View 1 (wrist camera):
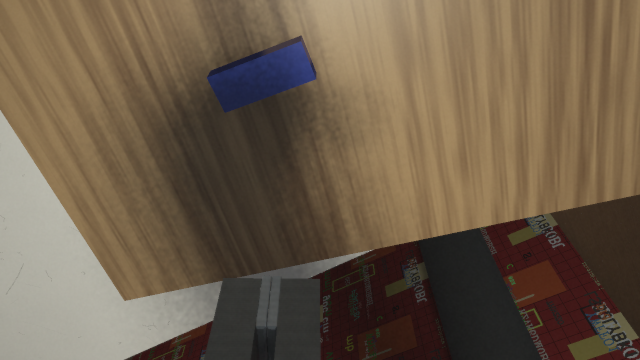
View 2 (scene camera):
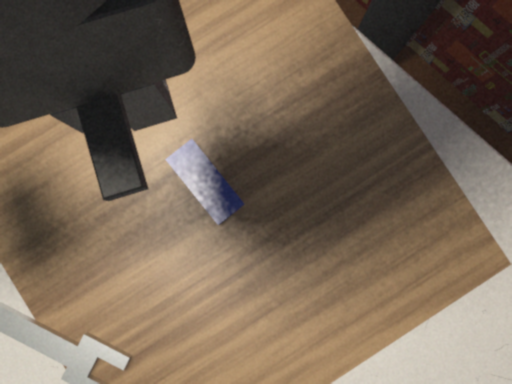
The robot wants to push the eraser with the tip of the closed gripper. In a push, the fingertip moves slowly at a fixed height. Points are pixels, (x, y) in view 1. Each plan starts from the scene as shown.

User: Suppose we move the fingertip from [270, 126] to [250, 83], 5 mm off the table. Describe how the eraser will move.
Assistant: It slides, and turns clockwise by about 20° (seen from above).

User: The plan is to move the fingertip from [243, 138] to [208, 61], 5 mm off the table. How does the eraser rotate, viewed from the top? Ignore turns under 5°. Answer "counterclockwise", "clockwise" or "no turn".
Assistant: clockwise

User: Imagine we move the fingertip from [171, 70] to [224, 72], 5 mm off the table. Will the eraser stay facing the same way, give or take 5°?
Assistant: Yes.

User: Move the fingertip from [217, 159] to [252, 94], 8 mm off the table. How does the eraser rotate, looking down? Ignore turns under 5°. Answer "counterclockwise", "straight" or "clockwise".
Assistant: clockwise

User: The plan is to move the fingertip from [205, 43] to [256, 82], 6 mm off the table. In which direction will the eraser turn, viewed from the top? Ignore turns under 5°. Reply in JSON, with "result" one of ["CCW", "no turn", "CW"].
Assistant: {"result": "CCW"}
